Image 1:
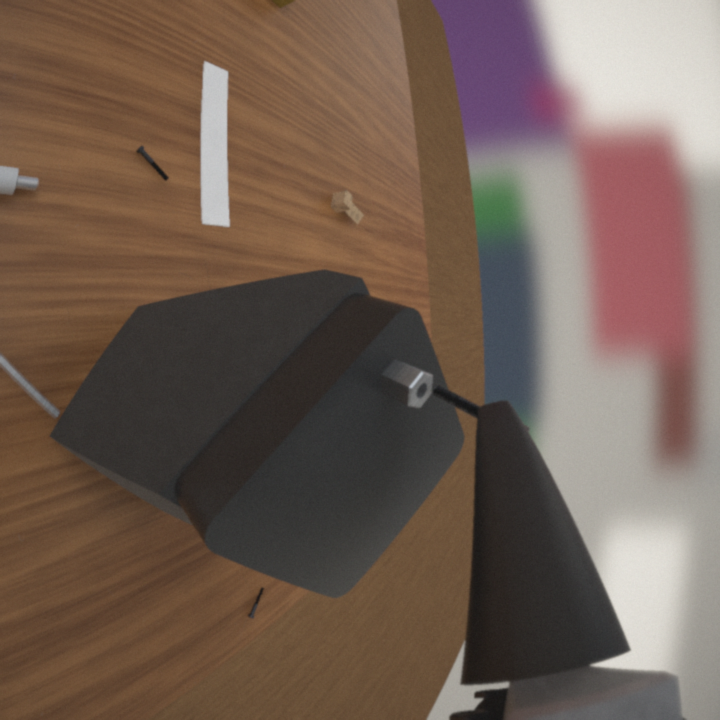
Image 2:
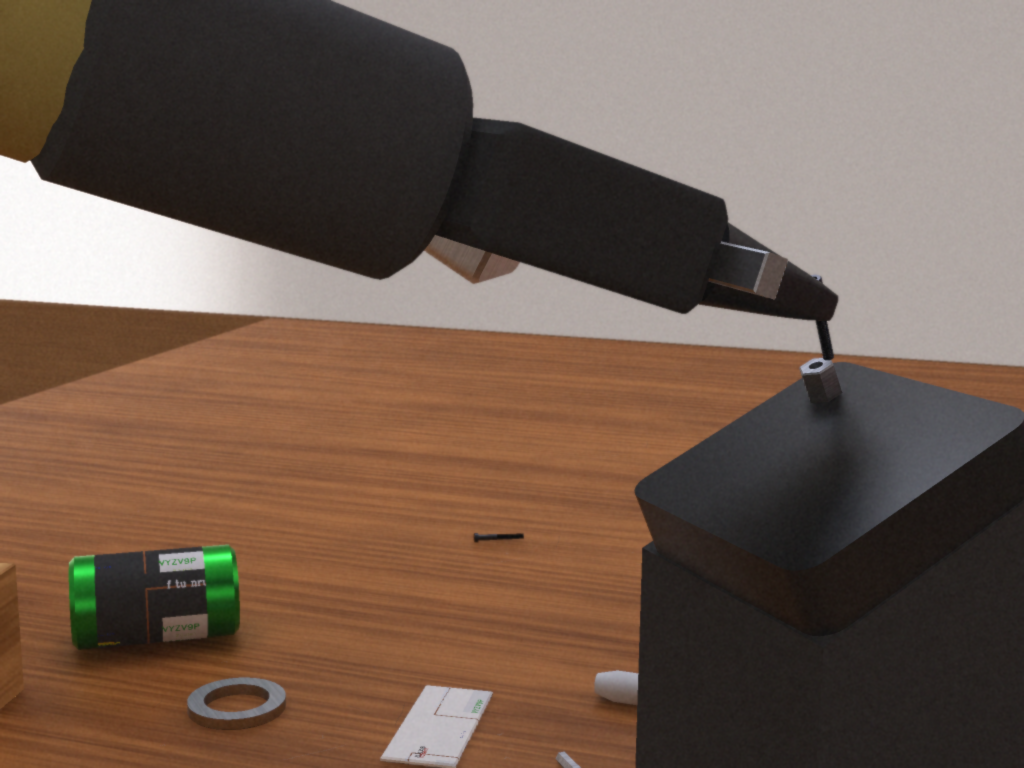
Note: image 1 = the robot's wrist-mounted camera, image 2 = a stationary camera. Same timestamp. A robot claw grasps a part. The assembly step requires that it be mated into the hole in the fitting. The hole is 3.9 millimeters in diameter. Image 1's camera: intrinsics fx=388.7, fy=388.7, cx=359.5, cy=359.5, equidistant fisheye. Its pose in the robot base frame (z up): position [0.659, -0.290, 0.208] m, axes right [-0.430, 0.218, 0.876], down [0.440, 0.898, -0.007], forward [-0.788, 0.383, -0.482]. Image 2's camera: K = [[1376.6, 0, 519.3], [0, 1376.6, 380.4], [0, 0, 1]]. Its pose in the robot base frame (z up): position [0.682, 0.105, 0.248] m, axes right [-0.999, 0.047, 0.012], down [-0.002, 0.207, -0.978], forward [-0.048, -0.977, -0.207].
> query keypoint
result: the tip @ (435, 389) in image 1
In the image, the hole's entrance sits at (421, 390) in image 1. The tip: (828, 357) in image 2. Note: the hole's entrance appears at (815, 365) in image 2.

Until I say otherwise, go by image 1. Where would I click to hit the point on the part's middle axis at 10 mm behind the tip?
(471, 408)
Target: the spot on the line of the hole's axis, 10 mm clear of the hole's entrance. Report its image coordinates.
(457, 407)
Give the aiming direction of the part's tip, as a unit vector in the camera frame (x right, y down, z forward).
[-0.73, -0.39, 0.56]
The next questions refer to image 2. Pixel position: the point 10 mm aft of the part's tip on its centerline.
(822, 325)
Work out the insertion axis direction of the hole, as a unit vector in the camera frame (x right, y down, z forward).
[0.35, 0.86, 0.37]
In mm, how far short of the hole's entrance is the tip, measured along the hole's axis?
1.3 mm
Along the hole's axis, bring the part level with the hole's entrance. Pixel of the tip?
(830, 361)
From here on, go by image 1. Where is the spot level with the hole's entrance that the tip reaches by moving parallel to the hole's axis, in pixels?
(431, 388)
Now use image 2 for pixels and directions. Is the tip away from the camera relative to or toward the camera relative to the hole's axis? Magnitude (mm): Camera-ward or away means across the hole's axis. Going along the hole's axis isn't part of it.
Toward, 0.5 mm
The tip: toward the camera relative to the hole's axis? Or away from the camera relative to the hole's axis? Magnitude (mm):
Toward, 0.5 mm
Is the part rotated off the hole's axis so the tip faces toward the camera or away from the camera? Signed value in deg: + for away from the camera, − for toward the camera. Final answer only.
+7
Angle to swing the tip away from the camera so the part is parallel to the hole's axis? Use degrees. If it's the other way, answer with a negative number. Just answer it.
-7
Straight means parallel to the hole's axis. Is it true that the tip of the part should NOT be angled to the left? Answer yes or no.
yes
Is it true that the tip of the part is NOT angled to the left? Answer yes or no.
no
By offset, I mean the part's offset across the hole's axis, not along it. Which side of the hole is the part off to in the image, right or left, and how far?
Right, 3.7 mm
